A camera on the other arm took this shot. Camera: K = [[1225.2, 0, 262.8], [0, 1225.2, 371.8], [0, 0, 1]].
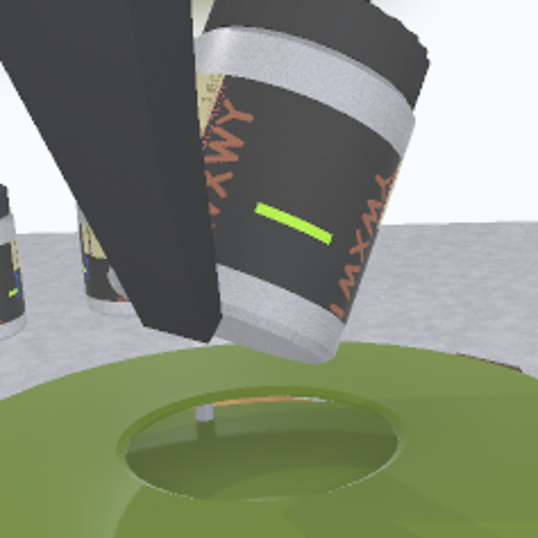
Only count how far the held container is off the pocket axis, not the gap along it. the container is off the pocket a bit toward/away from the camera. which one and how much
away, 4.1 mm
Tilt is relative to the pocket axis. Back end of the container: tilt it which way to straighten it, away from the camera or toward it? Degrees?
Toward the camera, 25°
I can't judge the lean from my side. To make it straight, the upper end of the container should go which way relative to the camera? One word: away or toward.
toward
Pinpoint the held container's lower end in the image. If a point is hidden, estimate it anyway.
[218, 325]
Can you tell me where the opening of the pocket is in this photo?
[261, 437]
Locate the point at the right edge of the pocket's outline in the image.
[396, 428]
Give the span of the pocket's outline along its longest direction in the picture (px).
274
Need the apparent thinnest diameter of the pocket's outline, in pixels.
107
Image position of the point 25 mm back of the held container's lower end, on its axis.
[255, 219]
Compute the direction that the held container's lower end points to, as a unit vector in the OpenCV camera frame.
[-0.33, 0.94, -0.09]
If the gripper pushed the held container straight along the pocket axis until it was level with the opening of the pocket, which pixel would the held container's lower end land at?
[225, 432]
